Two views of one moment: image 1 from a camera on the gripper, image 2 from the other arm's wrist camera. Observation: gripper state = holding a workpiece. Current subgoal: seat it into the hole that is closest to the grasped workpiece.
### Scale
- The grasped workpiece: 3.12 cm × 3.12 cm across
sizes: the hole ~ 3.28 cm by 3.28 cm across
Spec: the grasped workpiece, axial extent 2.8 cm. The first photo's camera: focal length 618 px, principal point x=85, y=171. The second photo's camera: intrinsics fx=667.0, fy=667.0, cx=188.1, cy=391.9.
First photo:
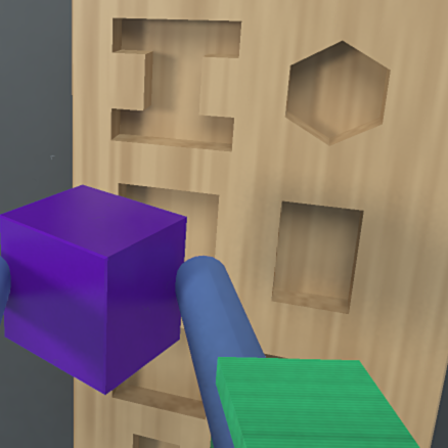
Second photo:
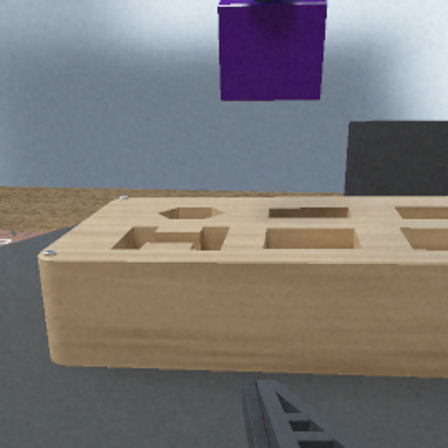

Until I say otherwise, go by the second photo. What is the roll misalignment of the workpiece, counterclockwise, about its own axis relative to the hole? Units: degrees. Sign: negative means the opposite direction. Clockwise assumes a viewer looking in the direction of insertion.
-0.6
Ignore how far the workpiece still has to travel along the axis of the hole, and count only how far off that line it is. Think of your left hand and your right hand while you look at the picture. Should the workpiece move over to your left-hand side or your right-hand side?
It should move over to the right-hand side.
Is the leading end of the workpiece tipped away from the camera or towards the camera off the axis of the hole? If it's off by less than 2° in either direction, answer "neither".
Away
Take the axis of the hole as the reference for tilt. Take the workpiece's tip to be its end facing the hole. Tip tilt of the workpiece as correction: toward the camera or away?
As correction, the tip should be tilted 21.7° toward the camera.
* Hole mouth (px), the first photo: x=165, y=236
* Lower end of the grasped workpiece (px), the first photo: x=130, y=258
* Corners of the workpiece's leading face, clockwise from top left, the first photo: x=83, y=184, x=188, y=216, x=180, y=338, x=83, y=293
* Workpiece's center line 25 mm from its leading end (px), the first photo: x=58, y=297
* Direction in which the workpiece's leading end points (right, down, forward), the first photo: [0.67, -0.23, 0.70]
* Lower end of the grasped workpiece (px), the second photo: x=272, y=80
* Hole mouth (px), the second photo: x=311, y=237
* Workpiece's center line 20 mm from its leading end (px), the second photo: x=274, y=14
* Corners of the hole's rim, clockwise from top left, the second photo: x=266, y=227, x=354, y=228, x=362, y=249, x=262, y=248
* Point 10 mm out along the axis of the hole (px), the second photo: x=312, y=209
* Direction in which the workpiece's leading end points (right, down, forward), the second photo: [0.07, 0.68, 0.73]
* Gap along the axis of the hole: 51.2 mm
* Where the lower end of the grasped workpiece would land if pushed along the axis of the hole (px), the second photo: x=268, y=235
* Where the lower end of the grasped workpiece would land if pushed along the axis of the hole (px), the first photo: x=176, y=193
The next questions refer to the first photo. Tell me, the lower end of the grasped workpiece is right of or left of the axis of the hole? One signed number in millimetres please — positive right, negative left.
3.0
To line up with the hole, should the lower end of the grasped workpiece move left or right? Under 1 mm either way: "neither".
Left
